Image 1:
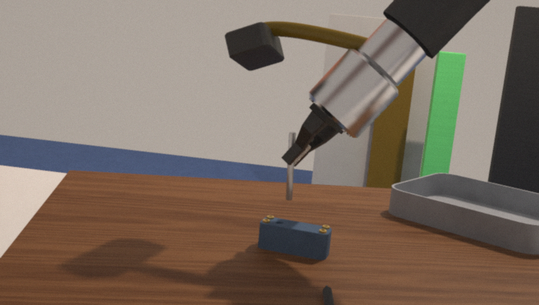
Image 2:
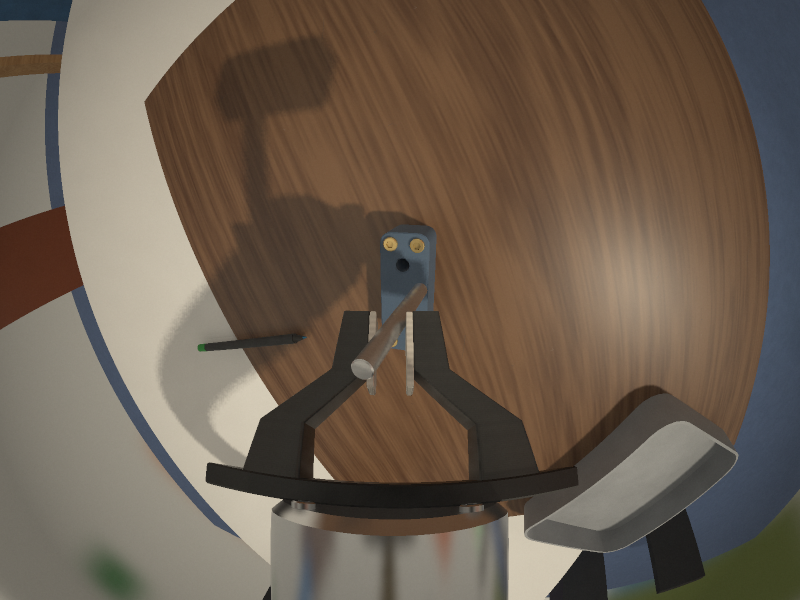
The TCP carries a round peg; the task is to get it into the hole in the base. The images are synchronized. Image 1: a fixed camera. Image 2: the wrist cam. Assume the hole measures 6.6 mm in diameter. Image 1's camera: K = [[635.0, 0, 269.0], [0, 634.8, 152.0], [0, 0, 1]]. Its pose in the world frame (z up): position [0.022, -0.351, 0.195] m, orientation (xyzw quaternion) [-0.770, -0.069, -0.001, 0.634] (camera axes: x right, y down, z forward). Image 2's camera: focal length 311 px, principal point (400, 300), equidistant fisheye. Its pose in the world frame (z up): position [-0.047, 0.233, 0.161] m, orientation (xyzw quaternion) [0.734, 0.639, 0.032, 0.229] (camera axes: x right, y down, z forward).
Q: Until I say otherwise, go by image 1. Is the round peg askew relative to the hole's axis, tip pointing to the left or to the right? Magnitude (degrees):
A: Right, 2°
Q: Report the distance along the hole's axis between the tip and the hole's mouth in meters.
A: 0.0188 m
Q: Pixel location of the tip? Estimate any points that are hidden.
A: (288, 199)
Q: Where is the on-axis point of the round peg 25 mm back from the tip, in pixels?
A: (290, 172)
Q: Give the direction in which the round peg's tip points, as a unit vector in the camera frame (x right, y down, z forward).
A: [-0.04, 0.97, 0.22]
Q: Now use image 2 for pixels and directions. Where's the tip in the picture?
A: (420, 289)
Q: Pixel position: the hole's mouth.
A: (402, 265)
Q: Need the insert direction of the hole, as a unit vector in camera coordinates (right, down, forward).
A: [0.25, -0.38, 0.89]
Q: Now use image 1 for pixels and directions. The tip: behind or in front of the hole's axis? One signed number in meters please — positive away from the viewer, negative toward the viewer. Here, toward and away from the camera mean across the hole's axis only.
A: 0.0110
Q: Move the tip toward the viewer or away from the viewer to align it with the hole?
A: Toward
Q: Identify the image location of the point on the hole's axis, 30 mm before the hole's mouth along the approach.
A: (282, 190)
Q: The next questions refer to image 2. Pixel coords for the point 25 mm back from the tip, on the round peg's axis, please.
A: (403, 312)
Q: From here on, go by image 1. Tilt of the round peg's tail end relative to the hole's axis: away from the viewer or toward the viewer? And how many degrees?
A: Toward, 2°
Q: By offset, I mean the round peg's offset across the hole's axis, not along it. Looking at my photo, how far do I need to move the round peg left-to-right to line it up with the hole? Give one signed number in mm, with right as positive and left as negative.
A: -6.8 mm
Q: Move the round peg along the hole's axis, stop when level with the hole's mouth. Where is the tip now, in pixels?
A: (286, 219)
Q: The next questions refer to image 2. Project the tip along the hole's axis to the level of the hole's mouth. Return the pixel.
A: (427, 275)
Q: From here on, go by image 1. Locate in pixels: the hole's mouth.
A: (279, 222)
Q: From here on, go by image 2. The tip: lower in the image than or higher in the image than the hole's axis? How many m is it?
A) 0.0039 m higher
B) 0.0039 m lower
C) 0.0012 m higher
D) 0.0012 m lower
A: B
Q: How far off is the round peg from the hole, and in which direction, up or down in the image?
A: 3.9 mm down
